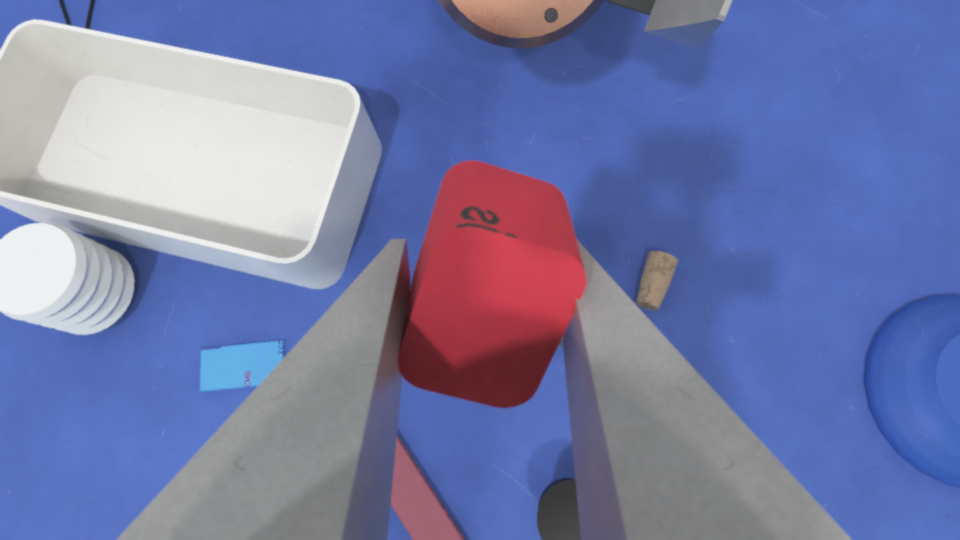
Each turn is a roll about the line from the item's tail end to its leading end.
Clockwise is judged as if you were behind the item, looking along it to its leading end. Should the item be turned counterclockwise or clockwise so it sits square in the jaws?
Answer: counterclockwise
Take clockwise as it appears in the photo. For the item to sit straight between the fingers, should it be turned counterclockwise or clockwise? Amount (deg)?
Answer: counterclockwise, 18 deg
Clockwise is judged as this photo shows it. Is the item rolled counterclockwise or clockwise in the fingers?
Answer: clockwise
